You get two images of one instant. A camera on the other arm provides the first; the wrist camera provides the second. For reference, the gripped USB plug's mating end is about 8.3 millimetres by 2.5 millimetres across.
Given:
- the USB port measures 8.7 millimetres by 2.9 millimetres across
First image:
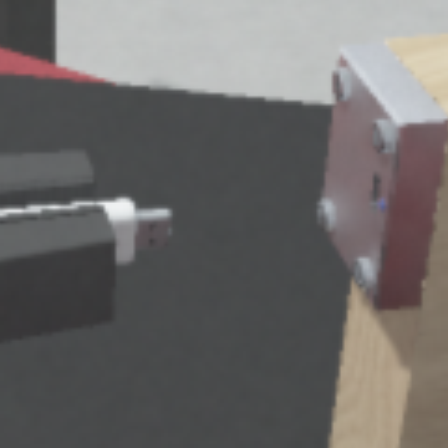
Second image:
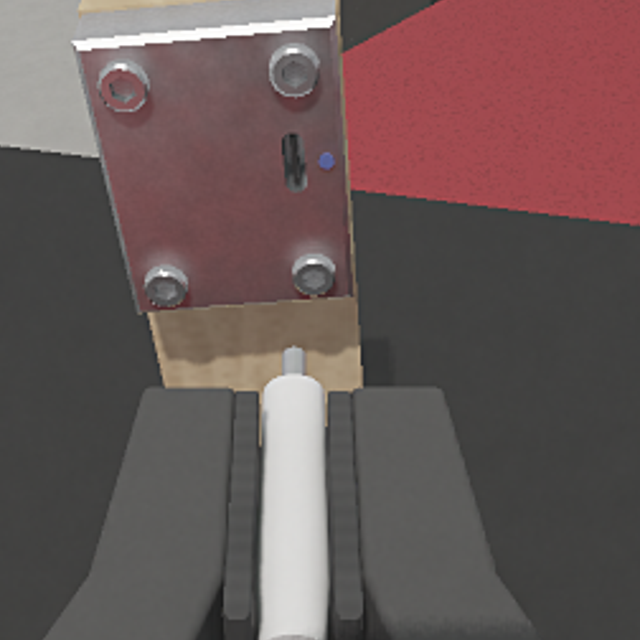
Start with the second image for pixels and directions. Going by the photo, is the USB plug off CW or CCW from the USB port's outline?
It's off 5.3° CW.

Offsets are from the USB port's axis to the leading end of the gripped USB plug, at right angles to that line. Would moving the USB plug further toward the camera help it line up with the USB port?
Yes

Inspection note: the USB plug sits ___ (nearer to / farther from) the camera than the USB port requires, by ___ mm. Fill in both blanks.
Farther from, 3.3 mm
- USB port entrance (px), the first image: (375, 193)
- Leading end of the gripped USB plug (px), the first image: (168, 228)
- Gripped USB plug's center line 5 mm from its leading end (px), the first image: (141, 230)
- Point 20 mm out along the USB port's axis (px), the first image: (273, 203)
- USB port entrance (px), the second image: (294, 163)
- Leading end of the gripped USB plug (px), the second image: (294, 376)
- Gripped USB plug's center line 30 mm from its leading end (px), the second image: (292, 598)
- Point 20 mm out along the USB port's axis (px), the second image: (294, 246)
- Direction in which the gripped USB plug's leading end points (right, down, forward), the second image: [0.01, -0.68, 0.74]
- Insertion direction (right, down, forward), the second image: [0.01, -0.69, 0.73]
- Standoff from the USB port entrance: 40.1 mm
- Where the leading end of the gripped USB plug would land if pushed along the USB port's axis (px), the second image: (294, 185)
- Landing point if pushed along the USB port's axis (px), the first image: (372, 207)

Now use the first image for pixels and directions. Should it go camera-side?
Yes.
